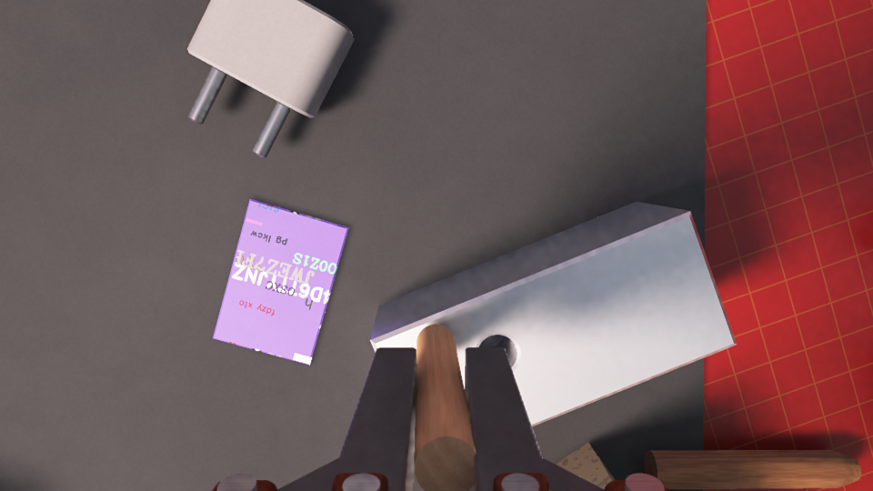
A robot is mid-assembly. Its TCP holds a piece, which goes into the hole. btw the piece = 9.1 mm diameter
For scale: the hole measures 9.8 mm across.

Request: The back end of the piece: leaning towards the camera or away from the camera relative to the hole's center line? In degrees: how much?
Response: 0°
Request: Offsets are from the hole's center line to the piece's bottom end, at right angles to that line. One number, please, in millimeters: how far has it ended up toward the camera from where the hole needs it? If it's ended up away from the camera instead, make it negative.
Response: +7.5 mm
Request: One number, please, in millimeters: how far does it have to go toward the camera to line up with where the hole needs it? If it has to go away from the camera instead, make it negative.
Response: -7.5 mm
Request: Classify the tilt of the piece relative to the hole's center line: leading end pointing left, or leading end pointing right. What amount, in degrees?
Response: 0°
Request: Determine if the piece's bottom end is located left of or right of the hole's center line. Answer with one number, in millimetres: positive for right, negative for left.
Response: -13.5
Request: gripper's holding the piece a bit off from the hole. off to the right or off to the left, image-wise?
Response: to the left
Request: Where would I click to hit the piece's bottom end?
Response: (435, 342)
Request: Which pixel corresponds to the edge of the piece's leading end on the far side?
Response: (440, 360)
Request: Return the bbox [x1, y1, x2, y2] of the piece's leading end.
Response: [416, 324, 454, 361]
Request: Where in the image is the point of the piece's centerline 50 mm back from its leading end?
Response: (443, 425)
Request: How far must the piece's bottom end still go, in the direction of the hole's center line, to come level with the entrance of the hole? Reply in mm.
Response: 1.4 mm
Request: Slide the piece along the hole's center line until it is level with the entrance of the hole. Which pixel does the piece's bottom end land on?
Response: (435, 341)
